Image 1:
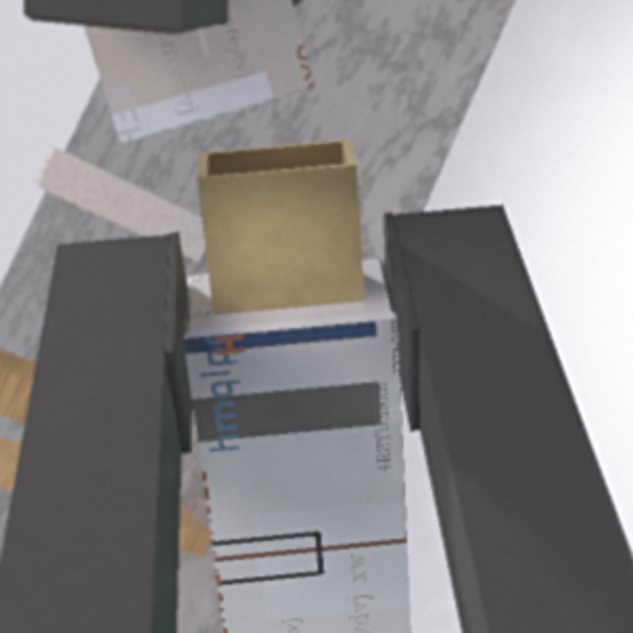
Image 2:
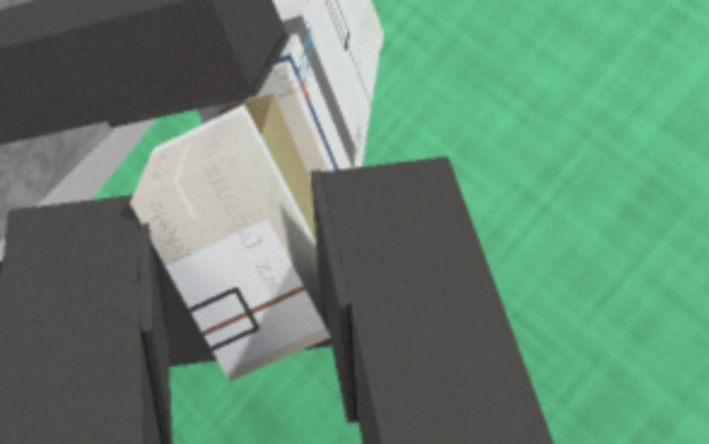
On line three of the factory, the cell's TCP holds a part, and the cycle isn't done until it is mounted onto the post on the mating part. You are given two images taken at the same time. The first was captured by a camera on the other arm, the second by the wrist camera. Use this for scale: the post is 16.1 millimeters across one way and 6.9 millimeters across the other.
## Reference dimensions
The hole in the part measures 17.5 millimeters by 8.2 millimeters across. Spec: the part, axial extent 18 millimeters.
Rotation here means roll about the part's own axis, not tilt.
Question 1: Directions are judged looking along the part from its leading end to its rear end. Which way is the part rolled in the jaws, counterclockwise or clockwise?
Clockwise

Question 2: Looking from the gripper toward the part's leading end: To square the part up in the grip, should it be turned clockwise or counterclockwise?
Clockwise

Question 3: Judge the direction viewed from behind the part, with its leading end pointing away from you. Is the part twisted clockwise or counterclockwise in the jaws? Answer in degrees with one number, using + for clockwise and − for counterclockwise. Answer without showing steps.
-21

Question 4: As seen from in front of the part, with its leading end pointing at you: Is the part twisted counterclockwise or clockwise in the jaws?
Clockwise

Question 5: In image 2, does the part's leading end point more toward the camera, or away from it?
Away
